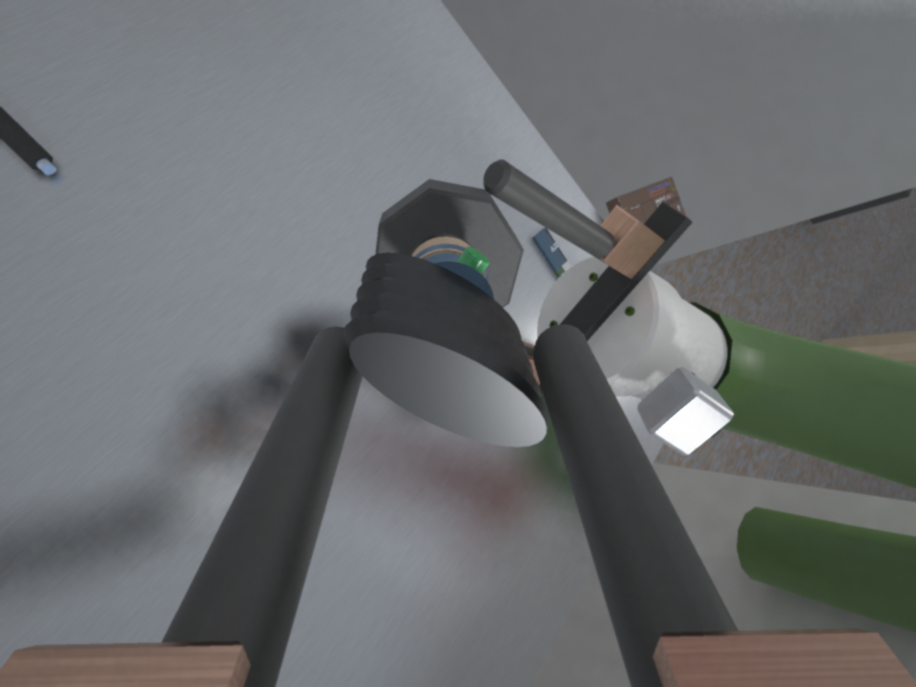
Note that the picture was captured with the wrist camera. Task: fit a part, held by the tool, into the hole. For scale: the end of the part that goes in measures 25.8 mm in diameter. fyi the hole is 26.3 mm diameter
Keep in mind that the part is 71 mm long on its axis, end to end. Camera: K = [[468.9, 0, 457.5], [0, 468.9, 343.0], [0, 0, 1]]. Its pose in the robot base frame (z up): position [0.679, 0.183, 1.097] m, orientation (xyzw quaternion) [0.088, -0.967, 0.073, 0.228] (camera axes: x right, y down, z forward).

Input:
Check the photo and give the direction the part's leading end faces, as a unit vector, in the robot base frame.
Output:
[-0.22, -0.63, -0.74]

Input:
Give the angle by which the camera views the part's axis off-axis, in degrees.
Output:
21.2°

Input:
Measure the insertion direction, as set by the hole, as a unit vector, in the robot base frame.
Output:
[-0.22, -0.63, -0.74]

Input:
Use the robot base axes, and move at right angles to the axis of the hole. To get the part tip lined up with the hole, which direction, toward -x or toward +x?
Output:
-x

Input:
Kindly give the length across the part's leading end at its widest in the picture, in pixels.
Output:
71 px

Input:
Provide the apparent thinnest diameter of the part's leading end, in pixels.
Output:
67 px

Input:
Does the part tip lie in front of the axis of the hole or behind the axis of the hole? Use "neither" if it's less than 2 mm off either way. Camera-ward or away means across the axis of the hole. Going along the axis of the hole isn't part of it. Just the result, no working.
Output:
In front

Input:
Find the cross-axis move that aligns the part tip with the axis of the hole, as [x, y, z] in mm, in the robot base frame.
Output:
[-1.1, 2.4, -1.7]

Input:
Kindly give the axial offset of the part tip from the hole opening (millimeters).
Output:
11.8 mm

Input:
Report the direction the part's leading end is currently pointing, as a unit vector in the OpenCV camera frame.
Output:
[-0.05, -0.50, 0.87]

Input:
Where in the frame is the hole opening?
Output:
(443, 268)

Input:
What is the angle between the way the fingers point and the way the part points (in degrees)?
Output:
1.9°

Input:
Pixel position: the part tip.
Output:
(444, 272)

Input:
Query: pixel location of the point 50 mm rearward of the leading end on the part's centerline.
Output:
(450, 344)

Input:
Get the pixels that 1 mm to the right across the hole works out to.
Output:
2.7

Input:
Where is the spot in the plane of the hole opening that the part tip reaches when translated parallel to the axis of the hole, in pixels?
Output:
(443, 260)
